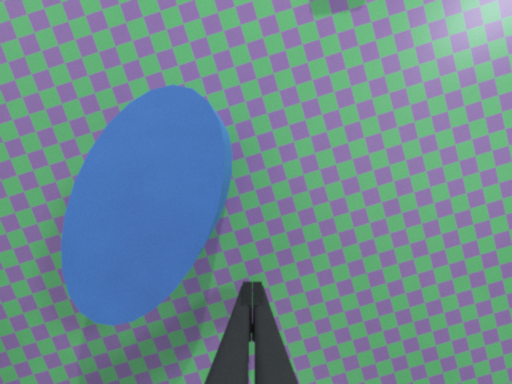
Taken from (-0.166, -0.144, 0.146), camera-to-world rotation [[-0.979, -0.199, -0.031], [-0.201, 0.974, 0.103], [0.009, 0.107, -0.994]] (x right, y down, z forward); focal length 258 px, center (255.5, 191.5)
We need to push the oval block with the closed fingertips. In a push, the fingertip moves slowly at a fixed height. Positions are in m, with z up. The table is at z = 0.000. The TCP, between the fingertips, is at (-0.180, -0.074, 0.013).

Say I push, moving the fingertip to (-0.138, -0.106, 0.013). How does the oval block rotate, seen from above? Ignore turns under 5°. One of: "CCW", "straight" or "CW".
straight

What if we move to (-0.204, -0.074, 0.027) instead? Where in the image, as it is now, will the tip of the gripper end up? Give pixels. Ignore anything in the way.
(300, 320)

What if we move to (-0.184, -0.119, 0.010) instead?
(277, 217)
